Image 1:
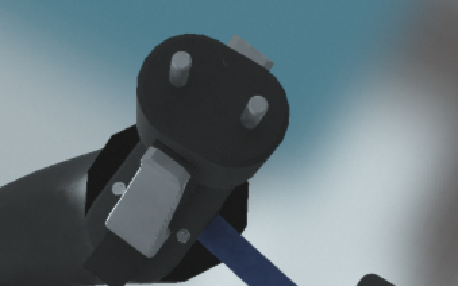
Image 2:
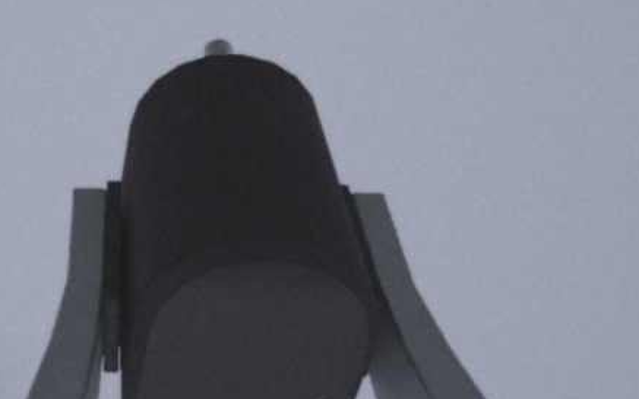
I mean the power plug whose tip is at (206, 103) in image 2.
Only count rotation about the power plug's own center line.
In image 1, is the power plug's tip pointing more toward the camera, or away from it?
toward

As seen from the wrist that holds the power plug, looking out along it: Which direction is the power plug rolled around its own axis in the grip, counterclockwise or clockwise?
clockwise

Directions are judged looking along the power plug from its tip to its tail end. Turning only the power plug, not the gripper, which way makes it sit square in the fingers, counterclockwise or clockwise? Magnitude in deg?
clockwise, 6°
